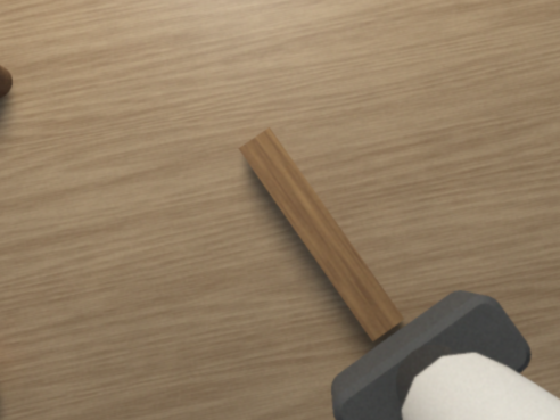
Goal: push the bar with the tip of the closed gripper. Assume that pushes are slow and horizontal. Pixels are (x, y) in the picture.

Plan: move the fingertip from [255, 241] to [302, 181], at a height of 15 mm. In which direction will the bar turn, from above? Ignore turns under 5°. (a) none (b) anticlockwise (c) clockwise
c
